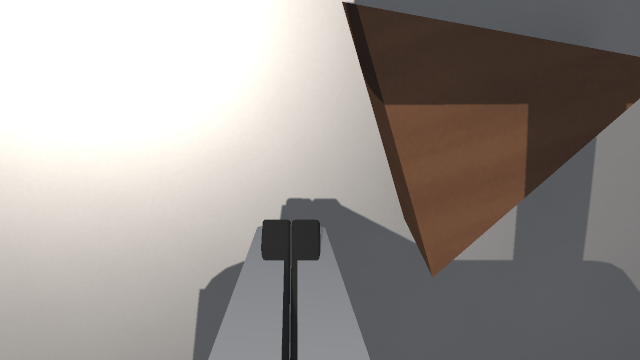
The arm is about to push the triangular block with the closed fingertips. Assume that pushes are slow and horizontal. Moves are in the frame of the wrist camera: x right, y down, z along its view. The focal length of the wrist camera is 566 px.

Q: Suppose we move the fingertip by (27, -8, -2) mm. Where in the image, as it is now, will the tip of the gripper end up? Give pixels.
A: (429, 189)

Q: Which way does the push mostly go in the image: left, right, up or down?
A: right

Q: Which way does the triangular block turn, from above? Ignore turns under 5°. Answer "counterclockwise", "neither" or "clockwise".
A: counterclockwise
